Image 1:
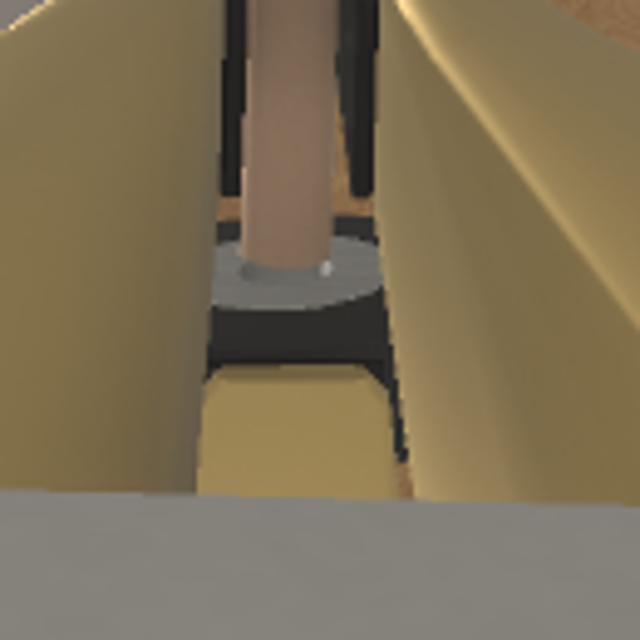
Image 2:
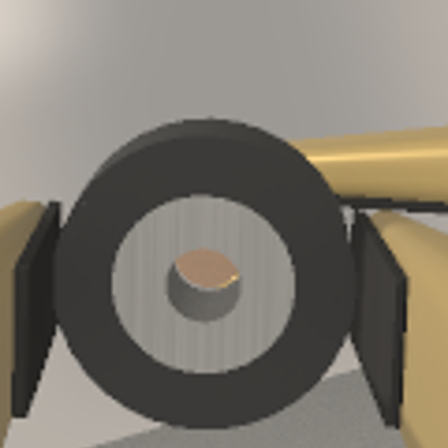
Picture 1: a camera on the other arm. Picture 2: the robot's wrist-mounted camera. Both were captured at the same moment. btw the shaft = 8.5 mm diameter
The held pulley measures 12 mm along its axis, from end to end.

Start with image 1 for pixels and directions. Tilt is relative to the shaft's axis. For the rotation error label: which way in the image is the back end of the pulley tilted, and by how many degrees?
Right, 5°
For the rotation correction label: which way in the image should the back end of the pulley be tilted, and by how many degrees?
Left, 5°
